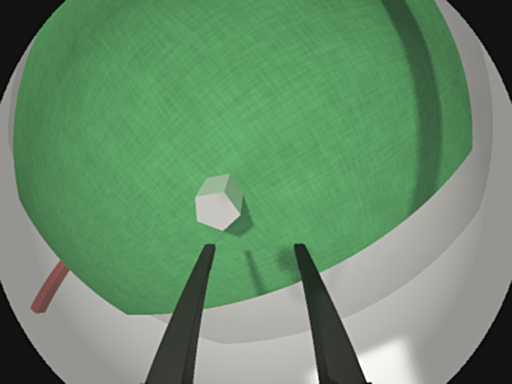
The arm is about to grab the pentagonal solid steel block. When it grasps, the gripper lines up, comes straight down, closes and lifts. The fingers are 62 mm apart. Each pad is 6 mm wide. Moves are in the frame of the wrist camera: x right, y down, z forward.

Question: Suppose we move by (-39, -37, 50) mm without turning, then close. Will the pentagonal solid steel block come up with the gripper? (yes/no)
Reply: yes

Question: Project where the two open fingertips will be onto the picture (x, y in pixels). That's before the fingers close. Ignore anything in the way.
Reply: (191, 197) and (247, 197)

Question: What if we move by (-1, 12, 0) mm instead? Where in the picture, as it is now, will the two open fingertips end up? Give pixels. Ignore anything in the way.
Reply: (215, 259) and (292, 259)

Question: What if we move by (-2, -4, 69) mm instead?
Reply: (227, 224) and (280, 224)

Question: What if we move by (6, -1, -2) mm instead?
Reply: (222, 246) and (301, 245)

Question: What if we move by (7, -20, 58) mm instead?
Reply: (233, 212) and (288, 211)

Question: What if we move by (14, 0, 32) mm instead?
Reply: (237, 236) and (300, 234)

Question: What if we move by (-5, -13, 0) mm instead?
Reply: (208, 229) and (288, 229)

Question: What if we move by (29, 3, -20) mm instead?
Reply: (251, 260) and (337, 254)

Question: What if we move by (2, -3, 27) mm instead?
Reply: (223, 234) and (289, 233)
